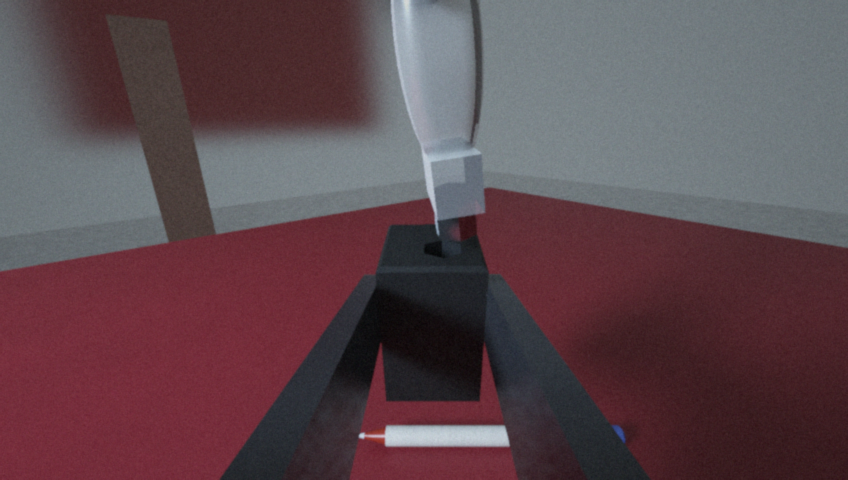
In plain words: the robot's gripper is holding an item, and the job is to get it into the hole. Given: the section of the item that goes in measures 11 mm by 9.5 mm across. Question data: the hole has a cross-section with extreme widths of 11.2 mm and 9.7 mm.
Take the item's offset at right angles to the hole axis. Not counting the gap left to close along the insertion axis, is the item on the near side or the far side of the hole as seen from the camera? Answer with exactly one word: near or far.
near
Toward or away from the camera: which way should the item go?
Away from the camera
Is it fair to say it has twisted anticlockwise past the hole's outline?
Yes
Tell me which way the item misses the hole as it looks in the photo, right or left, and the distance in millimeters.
Right, 3.5 millimeters
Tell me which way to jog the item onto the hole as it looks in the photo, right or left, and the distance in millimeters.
Left, 3.5 millimeters
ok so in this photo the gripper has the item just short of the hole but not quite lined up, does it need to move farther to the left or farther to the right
farther to the left
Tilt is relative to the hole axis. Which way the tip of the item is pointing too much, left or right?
It points too much to the right.
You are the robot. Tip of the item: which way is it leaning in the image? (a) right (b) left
a
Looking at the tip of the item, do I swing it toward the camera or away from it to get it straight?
Toward
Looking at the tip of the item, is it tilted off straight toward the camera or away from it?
Away
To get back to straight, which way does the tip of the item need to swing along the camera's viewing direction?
Toward the camera
